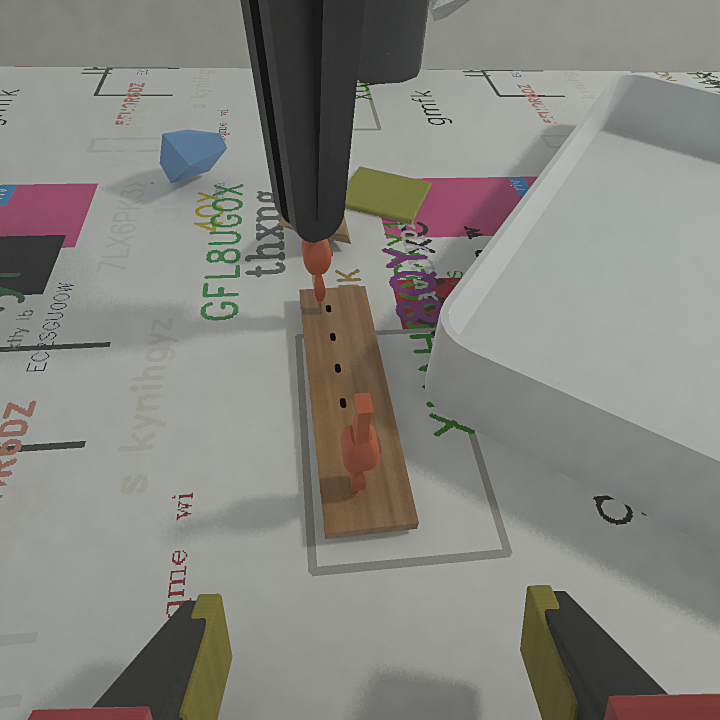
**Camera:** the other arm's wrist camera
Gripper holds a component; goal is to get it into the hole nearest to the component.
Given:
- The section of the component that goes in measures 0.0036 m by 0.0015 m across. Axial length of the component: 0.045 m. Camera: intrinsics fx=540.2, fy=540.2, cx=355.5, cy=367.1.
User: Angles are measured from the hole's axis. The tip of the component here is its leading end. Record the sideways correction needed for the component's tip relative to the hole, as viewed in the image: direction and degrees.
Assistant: Left, 3.1°

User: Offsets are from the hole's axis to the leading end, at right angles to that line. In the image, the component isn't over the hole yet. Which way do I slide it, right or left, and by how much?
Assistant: Right, 3.1 mm

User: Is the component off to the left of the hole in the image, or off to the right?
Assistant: It's off to the left.

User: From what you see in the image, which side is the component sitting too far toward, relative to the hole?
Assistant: The left

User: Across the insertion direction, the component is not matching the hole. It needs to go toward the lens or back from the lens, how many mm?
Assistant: Back from the lens, 1.6 mm.

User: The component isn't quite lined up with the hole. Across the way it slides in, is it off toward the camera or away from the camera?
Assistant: toward

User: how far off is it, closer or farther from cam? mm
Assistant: closer, 1.6 mm

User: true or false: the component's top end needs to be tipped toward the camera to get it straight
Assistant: true

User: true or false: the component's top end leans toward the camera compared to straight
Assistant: false
